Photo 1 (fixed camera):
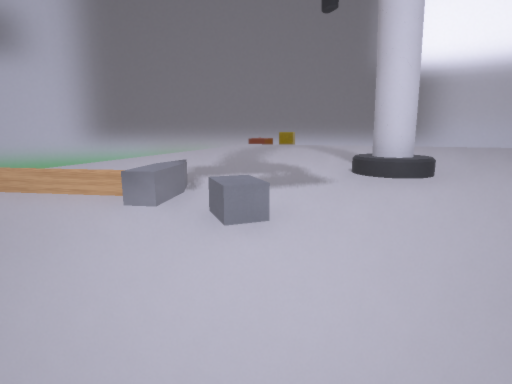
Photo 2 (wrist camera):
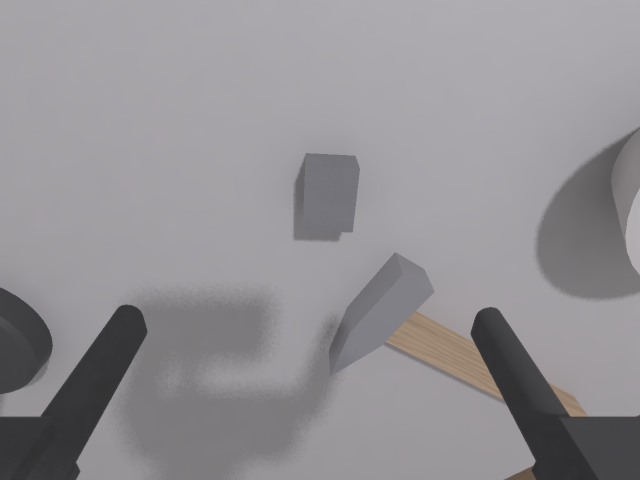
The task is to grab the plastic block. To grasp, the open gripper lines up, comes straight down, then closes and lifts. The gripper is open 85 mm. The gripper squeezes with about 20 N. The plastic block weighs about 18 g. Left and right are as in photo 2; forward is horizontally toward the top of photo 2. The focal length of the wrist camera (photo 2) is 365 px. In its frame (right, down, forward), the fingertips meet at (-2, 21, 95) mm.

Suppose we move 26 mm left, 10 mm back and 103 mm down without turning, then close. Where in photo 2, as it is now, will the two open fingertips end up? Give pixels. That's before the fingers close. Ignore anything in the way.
(180, 198) and (343, 200)

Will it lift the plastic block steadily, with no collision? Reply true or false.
false
